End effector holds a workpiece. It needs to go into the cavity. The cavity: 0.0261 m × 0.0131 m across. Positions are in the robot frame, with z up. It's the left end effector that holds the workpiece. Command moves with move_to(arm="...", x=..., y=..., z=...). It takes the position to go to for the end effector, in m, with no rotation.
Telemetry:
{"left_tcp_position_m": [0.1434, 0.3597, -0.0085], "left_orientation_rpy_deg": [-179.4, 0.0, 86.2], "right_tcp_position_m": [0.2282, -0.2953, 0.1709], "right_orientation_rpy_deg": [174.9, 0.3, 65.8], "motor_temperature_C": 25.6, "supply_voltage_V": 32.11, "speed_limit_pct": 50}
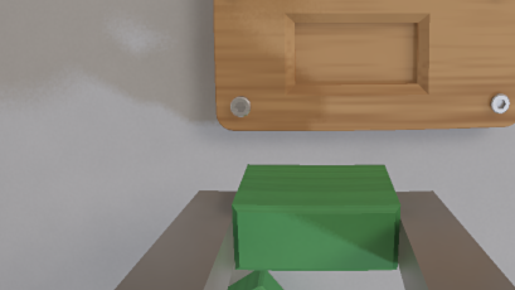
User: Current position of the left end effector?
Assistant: [0.1434, 0.3597, -0.0085]
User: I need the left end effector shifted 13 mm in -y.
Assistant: move_to(arm="left", x=0.1434, y=0.3467, z=-0.0085)
